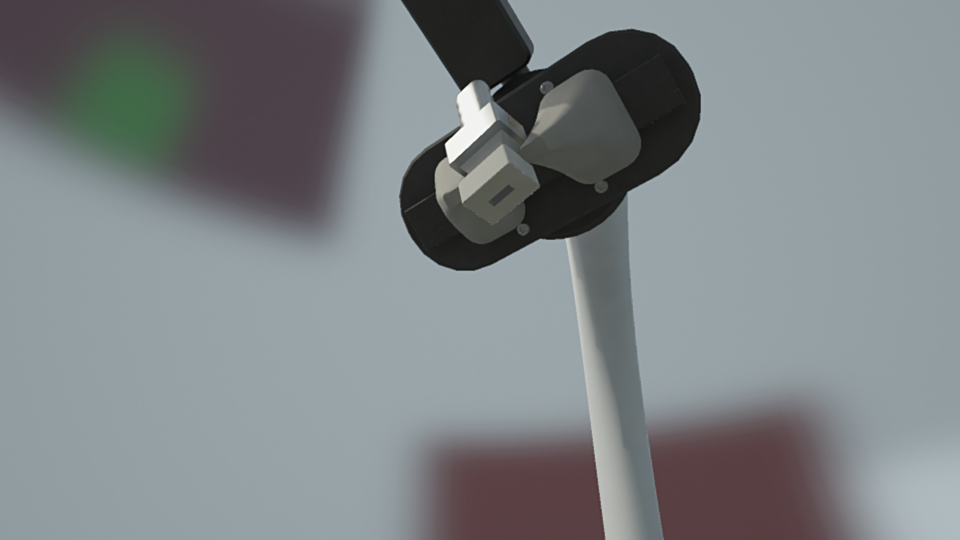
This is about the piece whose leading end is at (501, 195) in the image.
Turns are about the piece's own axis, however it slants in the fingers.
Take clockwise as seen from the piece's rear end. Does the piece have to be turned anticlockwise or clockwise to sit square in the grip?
anticlockwise
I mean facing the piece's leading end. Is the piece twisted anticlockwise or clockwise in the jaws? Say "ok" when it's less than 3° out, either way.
anticlockwise
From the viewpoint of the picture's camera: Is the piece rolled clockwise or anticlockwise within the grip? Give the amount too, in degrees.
anticlockwise, 9°
